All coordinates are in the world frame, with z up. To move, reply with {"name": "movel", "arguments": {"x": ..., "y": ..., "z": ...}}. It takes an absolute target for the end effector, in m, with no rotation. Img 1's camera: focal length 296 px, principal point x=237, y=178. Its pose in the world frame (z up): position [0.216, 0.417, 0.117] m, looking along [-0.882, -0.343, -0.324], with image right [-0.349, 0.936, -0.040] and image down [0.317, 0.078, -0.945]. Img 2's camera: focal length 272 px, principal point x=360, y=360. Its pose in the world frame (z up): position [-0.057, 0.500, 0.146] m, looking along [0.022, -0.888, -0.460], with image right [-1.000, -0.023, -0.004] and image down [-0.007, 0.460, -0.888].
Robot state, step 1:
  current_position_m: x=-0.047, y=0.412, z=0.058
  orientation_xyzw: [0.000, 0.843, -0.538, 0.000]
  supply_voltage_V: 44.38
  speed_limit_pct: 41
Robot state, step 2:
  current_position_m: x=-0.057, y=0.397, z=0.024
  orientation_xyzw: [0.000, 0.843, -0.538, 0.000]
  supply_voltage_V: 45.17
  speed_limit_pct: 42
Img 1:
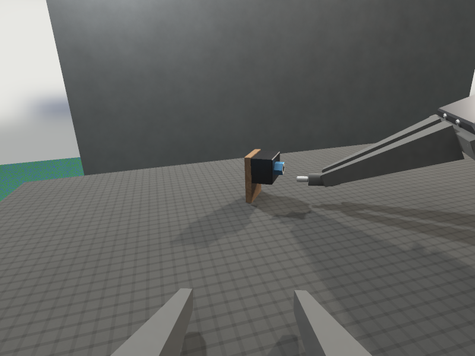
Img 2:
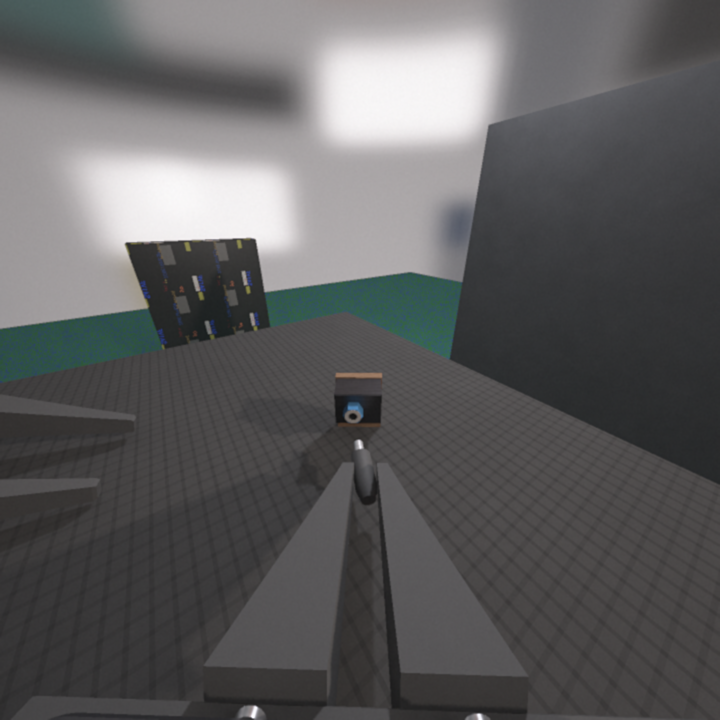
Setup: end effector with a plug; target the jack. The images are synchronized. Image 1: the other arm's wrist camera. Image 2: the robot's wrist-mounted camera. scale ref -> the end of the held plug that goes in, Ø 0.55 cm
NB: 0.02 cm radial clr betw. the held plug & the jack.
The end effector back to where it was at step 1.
{"name": "movel", "arguments": {"x": -0.047, "y": 0.412, "z": 0.058}}

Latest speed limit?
42%
